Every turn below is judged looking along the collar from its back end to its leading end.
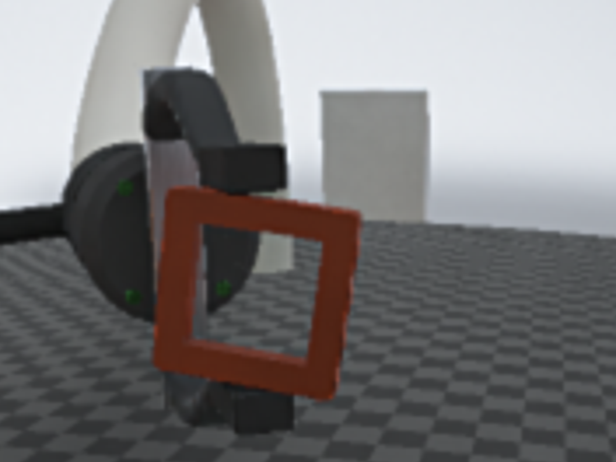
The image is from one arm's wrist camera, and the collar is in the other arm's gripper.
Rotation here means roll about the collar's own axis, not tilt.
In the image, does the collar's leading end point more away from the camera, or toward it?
toward

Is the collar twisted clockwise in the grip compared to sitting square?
no

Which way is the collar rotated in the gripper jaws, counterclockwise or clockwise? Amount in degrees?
9 degrees counterclockwise
